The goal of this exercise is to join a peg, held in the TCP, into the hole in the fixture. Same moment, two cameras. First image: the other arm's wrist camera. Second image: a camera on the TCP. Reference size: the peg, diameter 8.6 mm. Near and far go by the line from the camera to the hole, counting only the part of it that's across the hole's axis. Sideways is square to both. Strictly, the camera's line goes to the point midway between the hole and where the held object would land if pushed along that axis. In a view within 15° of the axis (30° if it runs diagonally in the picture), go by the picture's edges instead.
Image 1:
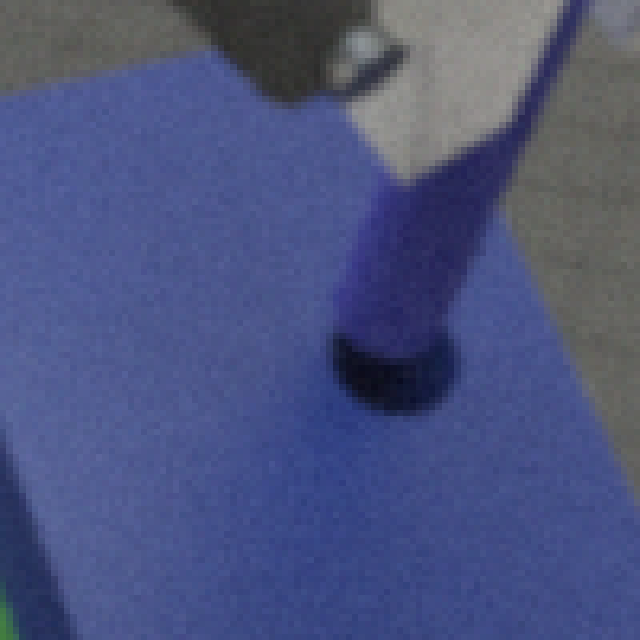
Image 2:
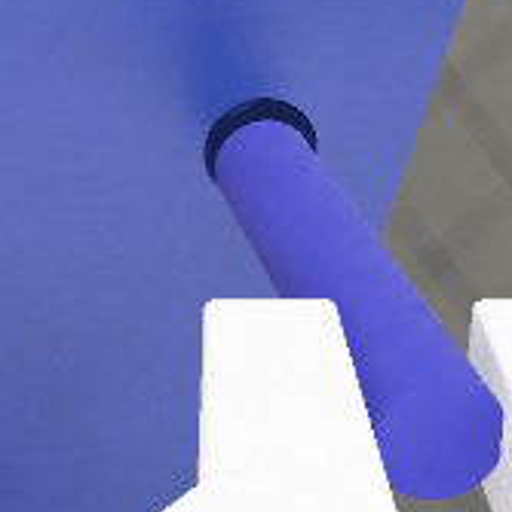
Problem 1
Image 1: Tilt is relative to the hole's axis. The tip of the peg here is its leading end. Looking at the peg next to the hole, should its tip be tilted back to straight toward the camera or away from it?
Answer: Its tip should be tilted back away from the camera.

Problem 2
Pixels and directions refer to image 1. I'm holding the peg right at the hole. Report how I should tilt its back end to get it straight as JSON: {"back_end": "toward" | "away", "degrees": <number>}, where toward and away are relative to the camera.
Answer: {"back_end": "toward", "degrees": 3}
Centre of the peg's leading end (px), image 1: [389, 308]
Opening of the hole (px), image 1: [395, 356]
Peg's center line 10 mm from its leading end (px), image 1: [420, 234]
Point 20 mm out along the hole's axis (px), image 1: [456, 224]
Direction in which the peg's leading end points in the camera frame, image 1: [-0.19, 0.51, 0.84]
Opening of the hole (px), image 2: [260, 150]
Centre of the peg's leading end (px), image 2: [263, 167]
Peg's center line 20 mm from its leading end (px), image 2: [329, 269]
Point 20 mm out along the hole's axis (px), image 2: [313, 254]
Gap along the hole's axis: 6.6 mm
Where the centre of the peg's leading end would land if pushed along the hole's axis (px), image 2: [247, 136]
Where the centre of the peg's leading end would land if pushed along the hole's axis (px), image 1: [371, 349]

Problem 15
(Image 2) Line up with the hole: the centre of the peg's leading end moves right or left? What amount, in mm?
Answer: 0.4 mm right
